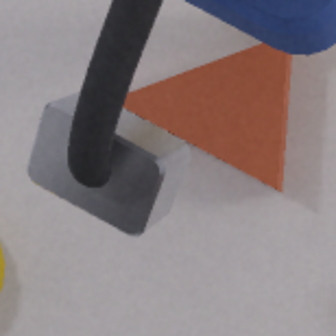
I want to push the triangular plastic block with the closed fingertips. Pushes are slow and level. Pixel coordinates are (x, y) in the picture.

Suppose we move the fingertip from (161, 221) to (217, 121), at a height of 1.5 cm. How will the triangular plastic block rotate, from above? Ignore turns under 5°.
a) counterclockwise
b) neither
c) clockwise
b
